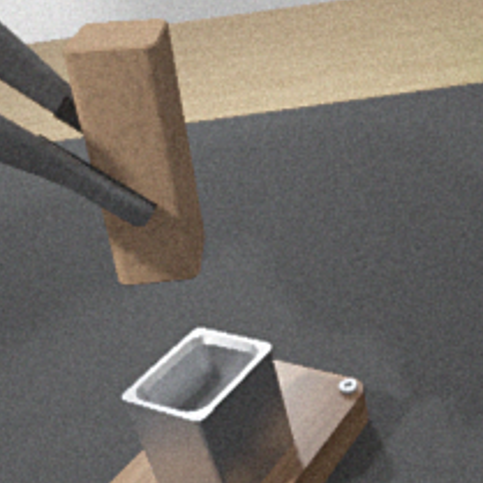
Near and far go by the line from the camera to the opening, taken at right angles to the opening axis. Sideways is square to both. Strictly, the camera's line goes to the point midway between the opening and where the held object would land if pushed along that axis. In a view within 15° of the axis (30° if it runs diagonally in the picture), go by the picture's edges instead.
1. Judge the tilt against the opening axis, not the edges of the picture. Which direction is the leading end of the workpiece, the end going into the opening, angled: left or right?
left
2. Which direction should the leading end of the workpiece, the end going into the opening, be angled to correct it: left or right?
right
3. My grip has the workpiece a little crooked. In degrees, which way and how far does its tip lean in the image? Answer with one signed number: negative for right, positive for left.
5°
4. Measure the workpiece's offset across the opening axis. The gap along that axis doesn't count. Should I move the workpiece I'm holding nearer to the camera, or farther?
I should move it nearer.
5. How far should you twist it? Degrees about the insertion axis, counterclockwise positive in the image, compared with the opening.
-35
